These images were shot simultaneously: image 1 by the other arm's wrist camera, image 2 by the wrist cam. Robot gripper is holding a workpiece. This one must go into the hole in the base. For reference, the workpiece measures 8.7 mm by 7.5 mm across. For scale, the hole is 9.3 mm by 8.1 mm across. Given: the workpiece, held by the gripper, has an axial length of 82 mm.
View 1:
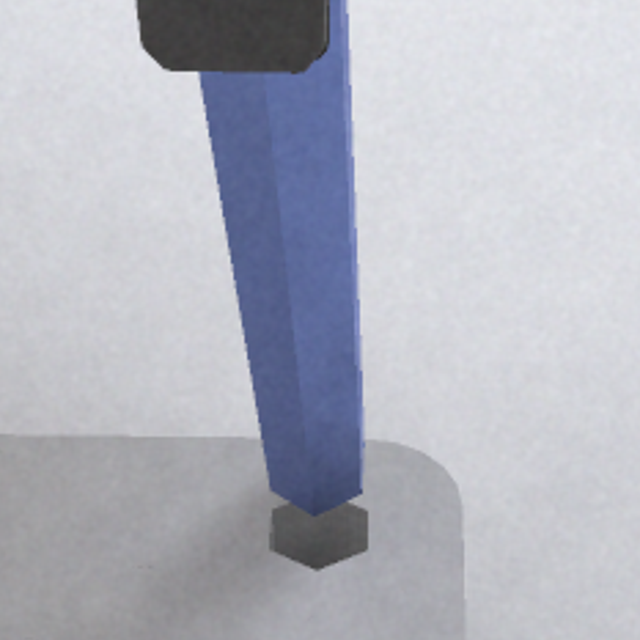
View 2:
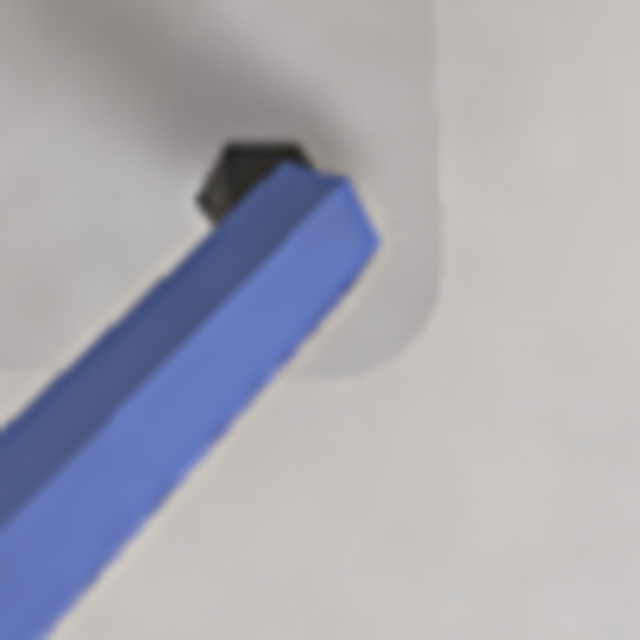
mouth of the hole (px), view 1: [319, 529]
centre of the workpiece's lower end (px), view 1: [317, 467]
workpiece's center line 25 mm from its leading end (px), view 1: [303, 326]
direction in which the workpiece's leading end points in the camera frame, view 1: [0.01, 0.34, 0.94]
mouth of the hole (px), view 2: [265, 201]
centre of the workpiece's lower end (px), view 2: [316, 227]
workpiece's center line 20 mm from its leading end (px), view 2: [189, 358]
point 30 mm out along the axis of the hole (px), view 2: [288, 433]
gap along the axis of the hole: 4.1 mm
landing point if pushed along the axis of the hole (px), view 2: [312, 200]
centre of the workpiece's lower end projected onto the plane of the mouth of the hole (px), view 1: [318, 504]
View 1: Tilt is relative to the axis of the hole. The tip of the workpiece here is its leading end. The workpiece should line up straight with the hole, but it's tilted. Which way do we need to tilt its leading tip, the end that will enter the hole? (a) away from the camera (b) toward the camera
b
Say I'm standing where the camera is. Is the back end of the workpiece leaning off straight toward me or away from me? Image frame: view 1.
Toward
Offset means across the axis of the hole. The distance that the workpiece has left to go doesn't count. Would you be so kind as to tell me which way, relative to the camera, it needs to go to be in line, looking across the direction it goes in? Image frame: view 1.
Toward the camera
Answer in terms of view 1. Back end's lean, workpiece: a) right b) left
b
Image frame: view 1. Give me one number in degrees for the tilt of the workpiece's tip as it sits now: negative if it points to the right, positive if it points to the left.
-2°
